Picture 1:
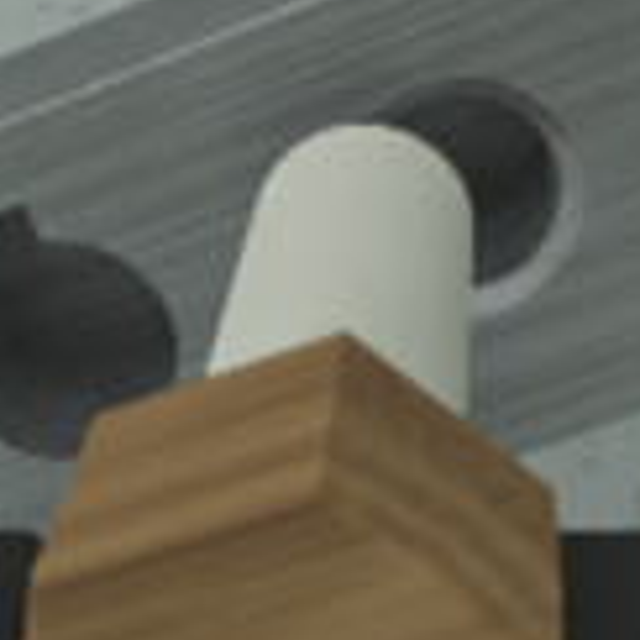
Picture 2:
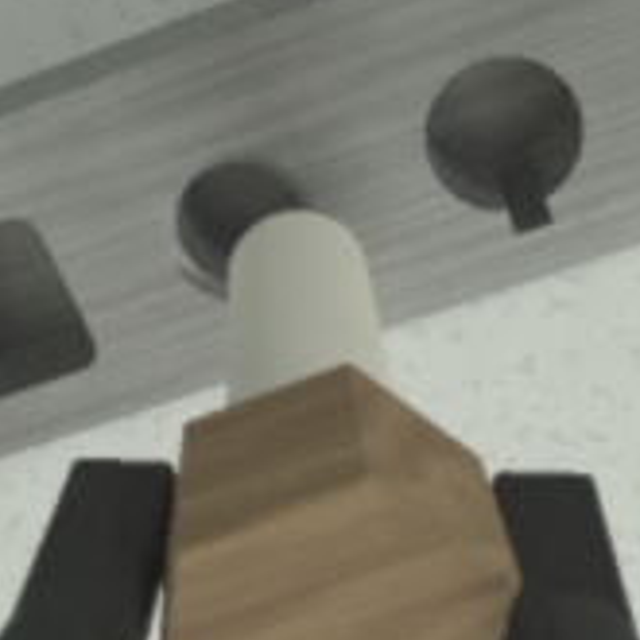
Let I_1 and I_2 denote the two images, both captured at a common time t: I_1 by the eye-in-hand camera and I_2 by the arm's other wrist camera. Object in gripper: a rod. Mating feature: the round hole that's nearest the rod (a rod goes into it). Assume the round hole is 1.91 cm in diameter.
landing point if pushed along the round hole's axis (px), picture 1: (359, 182)
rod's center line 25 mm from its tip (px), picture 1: (345, 339)

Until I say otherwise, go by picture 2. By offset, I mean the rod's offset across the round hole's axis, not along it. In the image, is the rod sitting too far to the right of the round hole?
Yes

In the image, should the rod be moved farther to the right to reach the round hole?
No
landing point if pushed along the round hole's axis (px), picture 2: (303, 242)
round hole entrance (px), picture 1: (459, 200)
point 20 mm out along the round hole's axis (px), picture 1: (475, 275)

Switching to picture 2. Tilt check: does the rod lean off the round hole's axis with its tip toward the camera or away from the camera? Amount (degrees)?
1° away

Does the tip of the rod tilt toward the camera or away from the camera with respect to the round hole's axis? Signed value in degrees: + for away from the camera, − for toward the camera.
1
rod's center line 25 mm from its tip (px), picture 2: (305, 351)
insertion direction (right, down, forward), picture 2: [0.00, -0.46, 0.89]
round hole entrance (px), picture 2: (239, 228)
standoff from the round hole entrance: 14 mm

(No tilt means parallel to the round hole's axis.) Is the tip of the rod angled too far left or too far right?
Too far left

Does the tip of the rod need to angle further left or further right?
Further right
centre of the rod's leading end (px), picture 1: (363, 231)
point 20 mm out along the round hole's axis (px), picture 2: (225, 279)
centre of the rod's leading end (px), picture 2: (298, 277)

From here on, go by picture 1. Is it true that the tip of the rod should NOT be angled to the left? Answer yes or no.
no

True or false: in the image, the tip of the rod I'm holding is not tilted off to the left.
True

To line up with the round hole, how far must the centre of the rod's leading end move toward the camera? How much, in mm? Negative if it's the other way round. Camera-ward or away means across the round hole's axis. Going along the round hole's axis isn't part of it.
-3

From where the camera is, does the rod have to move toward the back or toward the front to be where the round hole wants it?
back
